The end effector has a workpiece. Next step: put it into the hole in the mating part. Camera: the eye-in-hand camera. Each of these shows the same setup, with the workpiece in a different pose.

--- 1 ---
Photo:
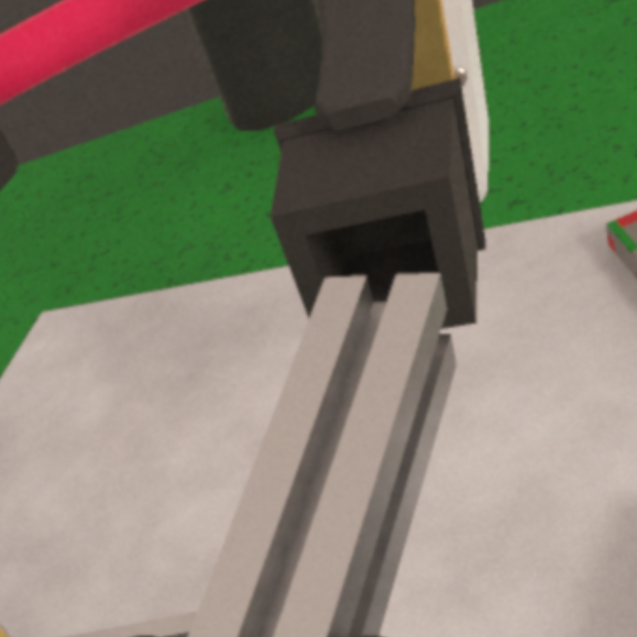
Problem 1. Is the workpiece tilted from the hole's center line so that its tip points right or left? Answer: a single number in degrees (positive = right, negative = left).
11

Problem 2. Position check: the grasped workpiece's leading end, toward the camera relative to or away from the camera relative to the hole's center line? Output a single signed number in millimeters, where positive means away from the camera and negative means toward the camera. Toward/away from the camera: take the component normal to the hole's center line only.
-0.9

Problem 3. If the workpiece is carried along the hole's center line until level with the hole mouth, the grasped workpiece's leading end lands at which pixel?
(396, 269)

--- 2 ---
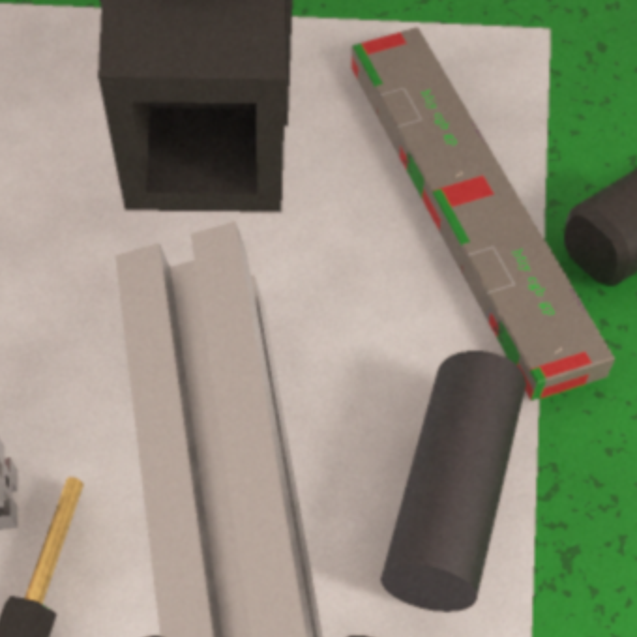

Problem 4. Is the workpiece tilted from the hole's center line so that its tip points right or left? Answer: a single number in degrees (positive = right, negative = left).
-8

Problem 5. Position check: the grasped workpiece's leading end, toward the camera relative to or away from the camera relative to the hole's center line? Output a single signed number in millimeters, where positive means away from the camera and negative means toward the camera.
-6.1

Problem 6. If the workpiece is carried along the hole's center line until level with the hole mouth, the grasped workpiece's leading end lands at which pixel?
(196, 124)

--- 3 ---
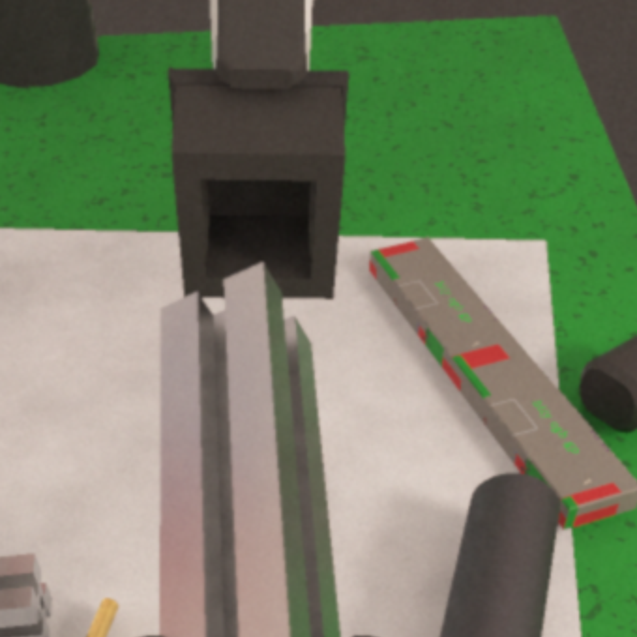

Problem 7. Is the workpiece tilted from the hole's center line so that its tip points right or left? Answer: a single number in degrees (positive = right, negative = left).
-3

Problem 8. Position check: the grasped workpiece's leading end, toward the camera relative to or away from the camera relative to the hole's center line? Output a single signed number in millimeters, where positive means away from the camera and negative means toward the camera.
-0.1

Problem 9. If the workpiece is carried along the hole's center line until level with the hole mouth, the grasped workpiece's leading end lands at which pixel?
(239, 230)
